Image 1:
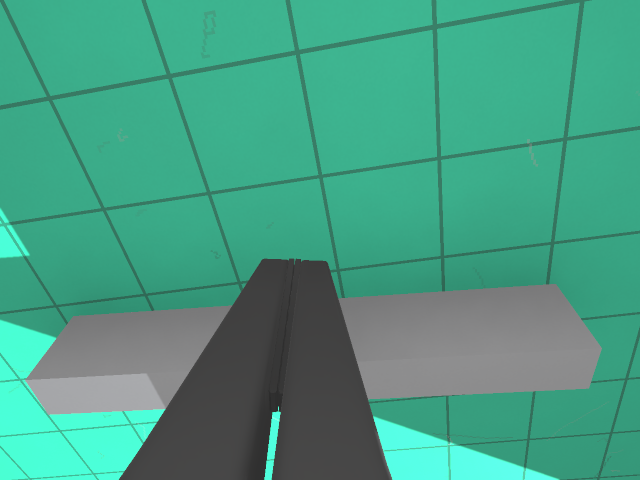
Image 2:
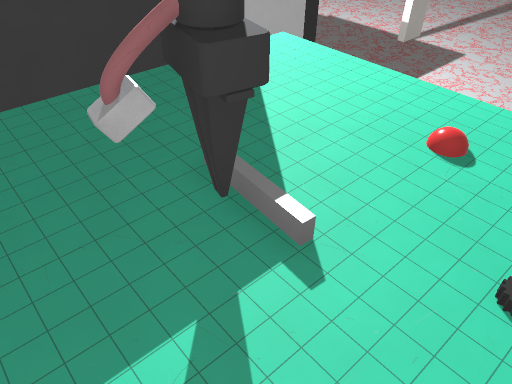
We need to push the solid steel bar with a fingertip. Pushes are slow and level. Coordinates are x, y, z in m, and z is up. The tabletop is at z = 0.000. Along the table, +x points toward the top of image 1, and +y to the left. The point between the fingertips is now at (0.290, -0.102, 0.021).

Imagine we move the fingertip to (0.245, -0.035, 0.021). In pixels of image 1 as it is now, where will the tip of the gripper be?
(88, 379)

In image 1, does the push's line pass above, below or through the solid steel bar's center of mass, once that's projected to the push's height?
Above it

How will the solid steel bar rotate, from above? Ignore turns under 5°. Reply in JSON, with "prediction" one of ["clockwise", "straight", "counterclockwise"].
{"prediction": "counterclockwise"}

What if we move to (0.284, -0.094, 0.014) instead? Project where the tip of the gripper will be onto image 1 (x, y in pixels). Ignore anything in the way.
(268, 270)

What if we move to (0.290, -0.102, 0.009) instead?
(298, 242)

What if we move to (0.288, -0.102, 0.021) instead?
(295, 272)

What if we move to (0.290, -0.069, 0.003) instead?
(188, 230)
